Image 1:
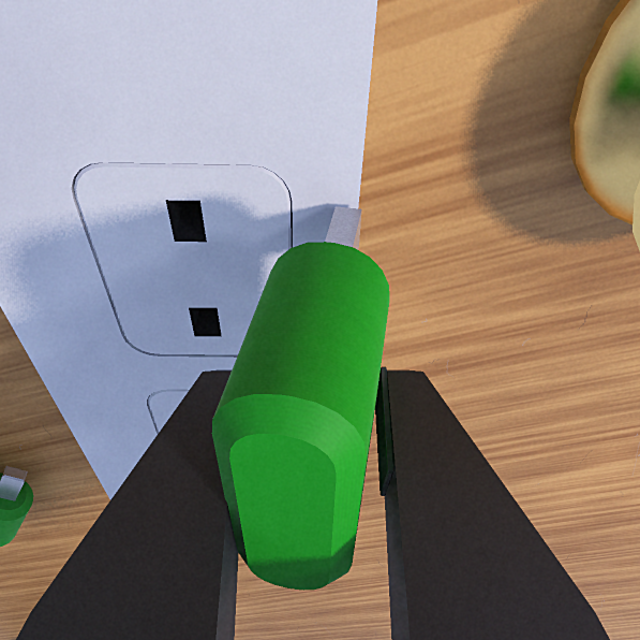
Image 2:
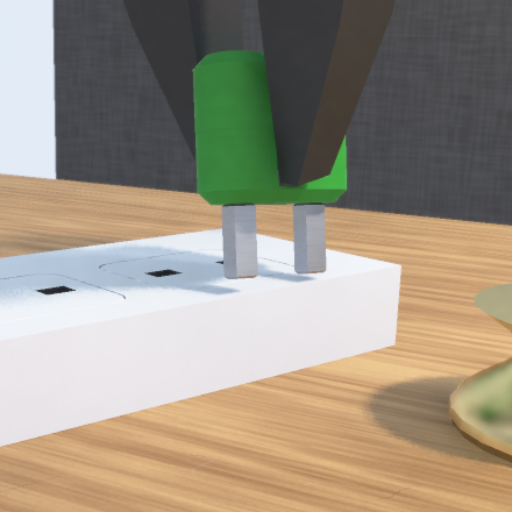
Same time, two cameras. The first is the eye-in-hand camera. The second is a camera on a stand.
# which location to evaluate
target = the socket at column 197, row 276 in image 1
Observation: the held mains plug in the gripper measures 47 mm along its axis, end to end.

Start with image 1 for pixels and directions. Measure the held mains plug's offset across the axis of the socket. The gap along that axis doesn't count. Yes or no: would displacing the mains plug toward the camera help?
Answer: No
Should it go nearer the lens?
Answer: No
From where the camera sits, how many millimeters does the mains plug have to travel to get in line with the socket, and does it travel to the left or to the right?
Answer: 25.1 mm, to the left
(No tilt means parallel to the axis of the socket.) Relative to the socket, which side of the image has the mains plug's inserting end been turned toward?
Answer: Right
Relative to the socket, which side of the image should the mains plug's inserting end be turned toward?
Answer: Left
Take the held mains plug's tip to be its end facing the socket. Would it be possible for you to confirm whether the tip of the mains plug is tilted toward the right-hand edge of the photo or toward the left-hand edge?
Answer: It is tilted toward the right-hand edge.
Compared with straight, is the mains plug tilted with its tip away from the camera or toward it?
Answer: It's tilted with its tip away from the camera.
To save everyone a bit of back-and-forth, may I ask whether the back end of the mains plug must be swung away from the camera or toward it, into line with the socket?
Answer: Away
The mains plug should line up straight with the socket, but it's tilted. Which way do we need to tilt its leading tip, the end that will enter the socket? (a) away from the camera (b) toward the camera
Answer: b
